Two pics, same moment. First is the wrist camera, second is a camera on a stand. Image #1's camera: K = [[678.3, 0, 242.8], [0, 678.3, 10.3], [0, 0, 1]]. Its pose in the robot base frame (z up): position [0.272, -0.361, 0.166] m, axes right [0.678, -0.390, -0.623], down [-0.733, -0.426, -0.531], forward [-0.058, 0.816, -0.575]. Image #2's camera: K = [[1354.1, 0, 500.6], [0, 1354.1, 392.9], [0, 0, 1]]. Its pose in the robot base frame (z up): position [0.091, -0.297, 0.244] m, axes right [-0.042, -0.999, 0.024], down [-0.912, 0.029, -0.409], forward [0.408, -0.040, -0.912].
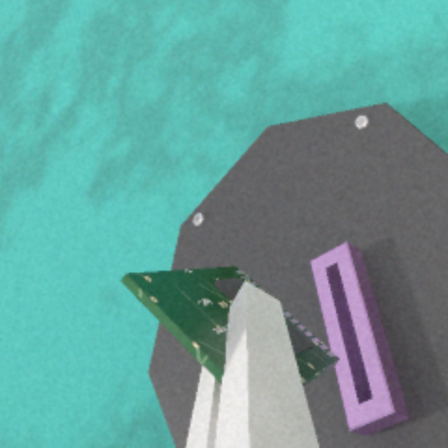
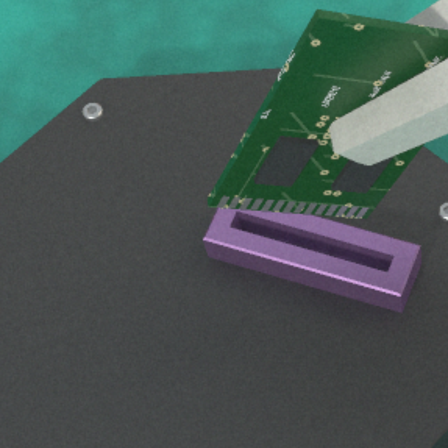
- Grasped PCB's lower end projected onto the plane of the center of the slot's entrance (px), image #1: (330, 334)
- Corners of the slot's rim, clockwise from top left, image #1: (325, 268), (337, 261), (373, 398), (358, 404)
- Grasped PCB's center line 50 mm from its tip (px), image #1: (189, 340)
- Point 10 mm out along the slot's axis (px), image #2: (305, 213)
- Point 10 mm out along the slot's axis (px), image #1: (323, 316)
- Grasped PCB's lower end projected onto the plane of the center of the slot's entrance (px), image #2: (300, 262)

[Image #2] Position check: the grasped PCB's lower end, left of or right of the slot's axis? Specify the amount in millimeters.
Left, 2.8 mm

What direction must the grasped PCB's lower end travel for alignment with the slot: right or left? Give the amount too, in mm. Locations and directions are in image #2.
Right, 2.8 mm
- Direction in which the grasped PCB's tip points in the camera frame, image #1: [0.35, 0.31, 0.88]

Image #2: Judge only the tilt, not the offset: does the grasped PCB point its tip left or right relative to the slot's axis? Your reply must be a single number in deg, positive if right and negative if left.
-27

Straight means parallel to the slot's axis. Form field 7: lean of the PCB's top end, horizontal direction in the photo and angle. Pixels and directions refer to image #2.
Right, 27°

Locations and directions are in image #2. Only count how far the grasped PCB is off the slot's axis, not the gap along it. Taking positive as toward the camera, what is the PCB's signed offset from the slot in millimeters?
+4.0 mm

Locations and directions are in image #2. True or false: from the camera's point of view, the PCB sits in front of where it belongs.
True

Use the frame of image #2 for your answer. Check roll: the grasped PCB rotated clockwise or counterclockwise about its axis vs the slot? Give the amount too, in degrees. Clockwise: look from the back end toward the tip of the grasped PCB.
Counterclockwise, 30°

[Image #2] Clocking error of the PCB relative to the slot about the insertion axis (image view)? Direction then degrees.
CCW 30 deg
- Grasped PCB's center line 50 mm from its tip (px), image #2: (407, 34)
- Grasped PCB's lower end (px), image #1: (284, 313)
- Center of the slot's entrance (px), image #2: (311, 241)
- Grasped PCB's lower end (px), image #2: (289, 209)
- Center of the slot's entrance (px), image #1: (347, 328)
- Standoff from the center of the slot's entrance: 18.5 mm
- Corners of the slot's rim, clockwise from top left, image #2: (236, 210), (394, 255), (387, 272), (229, 227)

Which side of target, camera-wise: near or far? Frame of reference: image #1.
Far.
